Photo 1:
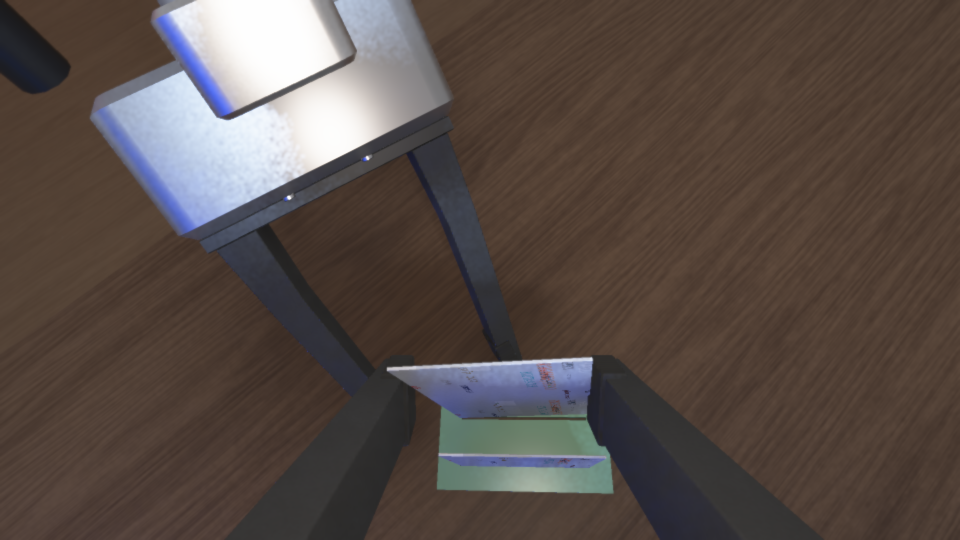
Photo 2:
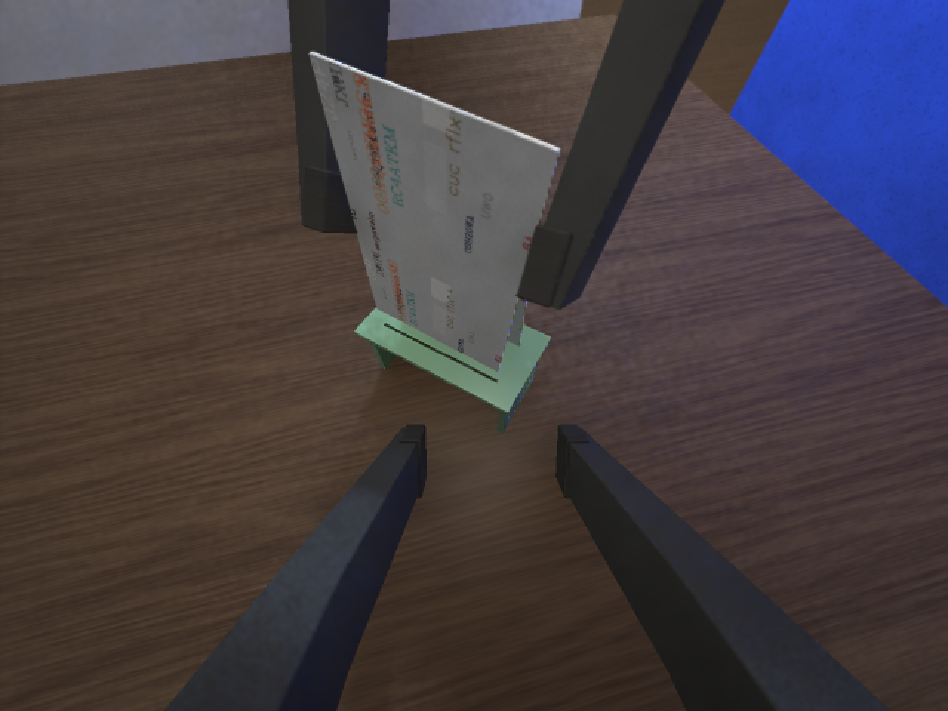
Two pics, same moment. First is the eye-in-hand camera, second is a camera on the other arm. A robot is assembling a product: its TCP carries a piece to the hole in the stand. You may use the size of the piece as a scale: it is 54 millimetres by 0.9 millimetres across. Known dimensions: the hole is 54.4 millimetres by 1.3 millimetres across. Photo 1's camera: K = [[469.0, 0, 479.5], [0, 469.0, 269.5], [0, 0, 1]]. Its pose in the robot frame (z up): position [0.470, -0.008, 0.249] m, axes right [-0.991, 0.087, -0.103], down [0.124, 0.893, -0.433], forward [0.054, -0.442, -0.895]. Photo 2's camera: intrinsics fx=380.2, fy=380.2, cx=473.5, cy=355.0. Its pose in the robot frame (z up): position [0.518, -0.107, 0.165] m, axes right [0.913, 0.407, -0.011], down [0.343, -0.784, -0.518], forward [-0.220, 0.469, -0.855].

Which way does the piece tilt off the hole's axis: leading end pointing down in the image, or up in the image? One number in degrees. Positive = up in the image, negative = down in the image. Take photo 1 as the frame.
0.0

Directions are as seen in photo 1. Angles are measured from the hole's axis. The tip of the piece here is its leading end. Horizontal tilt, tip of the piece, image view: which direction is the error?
Right

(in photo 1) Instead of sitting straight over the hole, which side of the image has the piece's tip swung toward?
Right
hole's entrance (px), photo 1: [522, 418]
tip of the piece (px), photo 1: [522, 415]
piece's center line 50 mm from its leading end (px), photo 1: [505, 391]
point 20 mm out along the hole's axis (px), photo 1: [521, 410]
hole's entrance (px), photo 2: [438, 351]
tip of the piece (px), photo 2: [435, 338]
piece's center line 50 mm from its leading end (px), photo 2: [432, 241]
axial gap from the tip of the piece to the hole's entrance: 9 mm
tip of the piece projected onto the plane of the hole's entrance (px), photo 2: [438, 351]
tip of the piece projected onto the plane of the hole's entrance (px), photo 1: [523, 418]
